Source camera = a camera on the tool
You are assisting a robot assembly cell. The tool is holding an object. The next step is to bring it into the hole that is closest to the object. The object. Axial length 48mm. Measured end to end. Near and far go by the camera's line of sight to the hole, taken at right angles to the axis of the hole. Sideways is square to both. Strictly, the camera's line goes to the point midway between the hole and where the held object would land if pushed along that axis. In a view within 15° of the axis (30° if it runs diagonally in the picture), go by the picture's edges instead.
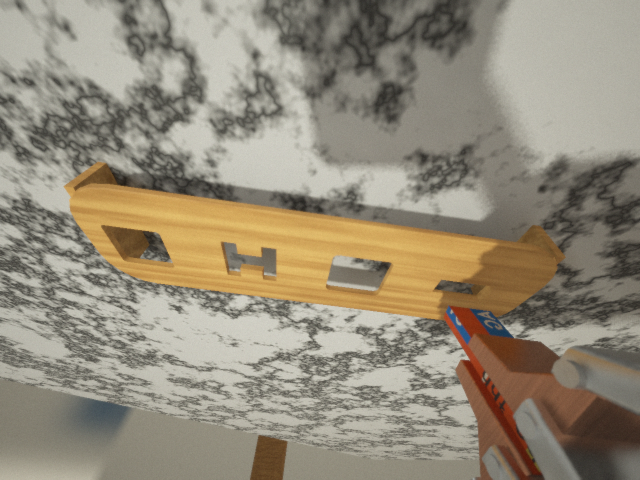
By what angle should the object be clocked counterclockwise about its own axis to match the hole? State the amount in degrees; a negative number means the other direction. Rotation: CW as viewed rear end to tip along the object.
0.3

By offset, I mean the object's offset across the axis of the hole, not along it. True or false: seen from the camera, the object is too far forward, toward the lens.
False

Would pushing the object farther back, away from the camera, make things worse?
Yes

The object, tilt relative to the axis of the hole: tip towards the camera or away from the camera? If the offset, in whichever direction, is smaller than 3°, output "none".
away

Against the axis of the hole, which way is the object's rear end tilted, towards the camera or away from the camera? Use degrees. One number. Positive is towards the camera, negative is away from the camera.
16.9

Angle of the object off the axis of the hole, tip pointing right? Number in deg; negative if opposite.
-13.1

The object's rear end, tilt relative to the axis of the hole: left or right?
right

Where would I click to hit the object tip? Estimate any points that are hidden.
(466, 313)

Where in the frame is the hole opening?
(461, 291)

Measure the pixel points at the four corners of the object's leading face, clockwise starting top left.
(448, 306), (487, 311), (482, 320), (444, 315)

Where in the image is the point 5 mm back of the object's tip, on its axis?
(473, 322)

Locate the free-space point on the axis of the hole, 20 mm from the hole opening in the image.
(480, 342)

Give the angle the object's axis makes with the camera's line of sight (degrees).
47.7

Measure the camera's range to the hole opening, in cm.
11.4 cm

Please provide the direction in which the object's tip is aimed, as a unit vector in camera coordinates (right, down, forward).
[0.02, -0.40, 0.92]

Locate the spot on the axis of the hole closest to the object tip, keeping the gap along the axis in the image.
(467, 308)

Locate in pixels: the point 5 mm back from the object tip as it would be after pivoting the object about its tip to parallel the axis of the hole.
(470, 326)

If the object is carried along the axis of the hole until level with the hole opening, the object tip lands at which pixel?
(459, 295)
